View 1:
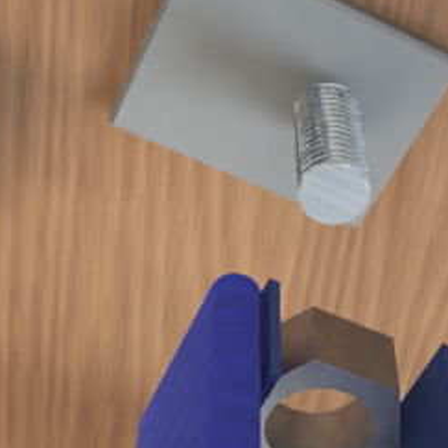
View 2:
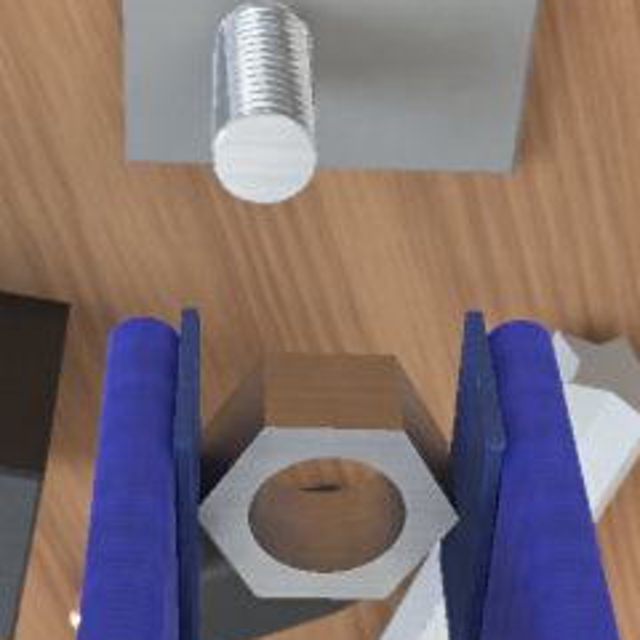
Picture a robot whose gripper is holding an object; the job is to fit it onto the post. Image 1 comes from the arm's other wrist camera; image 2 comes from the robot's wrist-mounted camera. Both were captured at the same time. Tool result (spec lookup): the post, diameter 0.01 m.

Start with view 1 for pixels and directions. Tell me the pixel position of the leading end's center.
(316, 374)

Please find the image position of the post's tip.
(333, 195)

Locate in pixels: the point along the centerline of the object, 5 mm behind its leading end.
(318, 406)

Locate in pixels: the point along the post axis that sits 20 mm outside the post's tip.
(341, 285)

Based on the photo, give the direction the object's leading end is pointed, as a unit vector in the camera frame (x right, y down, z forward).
[-0.02, -0.63, 0.78]

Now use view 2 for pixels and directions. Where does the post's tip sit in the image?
(264, 160)

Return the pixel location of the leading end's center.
(323, 437)

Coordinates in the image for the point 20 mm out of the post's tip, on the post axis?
(265, 287)

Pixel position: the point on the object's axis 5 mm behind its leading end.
(325, 482)

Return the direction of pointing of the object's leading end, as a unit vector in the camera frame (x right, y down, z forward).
[-0.03, -0.61, 0.79]

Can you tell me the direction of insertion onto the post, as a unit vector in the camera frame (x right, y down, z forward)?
[-0.03, -0.61, 0.79]

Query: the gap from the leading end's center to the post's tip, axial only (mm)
38.4 mm

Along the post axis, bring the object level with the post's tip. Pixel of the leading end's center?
(309, 164)

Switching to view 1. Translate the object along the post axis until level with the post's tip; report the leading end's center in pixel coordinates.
(306, 181)

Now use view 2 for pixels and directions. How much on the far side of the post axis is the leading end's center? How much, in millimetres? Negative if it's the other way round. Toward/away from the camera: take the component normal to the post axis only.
0.5

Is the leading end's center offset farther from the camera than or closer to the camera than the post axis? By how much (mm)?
Farther, 0.5 mm

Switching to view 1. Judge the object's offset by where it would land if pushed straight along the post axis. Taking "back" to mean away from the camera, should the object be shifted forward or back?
back

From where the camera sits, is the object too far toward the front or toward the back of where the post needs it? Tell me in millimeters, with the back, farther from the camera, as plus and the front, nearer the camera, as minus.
-2.3 mm
